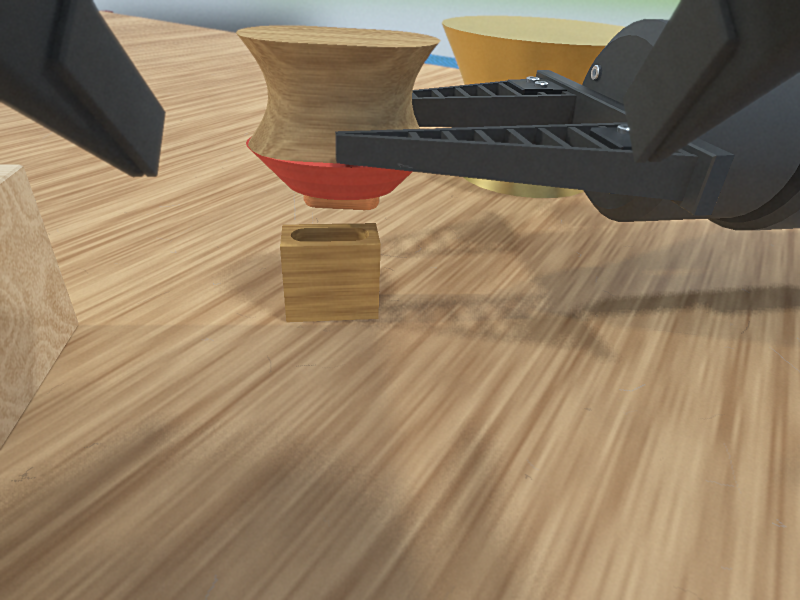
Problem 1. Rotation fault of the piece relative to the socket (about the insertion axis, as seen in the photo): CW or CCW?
CW
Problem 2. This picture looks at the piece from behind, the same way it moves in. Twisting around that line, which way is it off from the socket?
Clockwise.
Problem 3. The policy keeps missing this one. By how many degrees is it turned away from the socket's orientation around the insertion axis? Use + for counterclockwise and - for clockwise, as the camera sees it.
-8°
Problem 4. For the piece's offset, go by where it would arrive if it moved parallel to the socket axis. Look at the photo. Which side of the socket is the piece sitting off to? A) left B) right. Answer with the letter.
B
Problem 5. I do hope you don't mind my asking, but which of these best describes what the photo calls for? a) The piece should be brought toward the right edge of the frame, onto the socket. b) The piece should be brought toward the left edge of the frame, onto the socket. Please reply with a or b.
b
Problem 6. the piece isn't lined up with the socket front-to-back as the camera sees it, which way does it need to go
forward, toward the camera
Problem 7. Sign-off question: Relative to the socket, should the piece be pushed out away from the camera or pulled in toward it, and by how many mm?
In toward the camera, 7.1 mm
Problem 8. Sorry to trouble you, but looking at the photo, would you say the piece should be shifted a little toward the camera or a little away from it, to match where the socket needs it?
toward
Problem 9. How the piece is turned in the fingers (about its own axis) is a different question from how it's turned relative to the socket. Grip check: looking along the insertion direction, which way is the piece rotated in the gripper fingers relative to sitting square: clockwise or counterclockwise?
Clockwise
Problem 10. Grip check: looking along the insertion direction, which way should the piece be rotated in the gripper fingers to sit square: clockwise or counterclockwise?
Counterclockwise
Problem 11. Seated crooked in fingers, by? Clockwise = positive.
+12°
